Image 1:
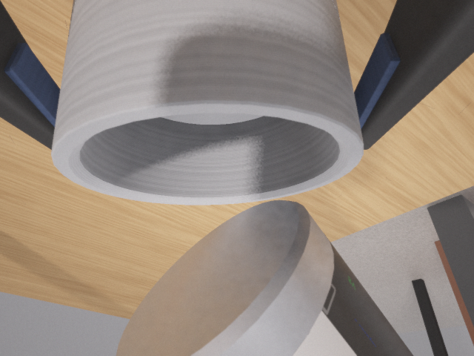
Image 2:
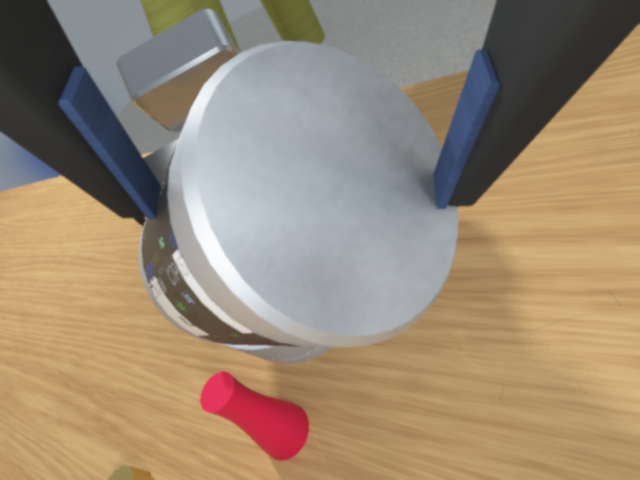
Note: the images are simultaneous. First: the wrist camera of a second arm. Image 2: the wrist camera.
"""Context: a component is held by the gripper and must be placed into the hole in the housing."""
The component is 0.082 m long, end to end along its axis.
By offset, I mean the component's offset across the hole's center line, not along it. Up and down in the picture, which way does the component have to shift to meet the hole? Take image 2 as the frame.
Up

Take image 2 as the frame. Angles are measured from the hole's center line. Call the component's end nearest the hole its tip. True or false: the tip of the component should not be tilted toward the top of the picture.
True

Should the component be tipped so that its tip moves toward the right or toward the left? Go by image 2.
Its tip should move toward the right.
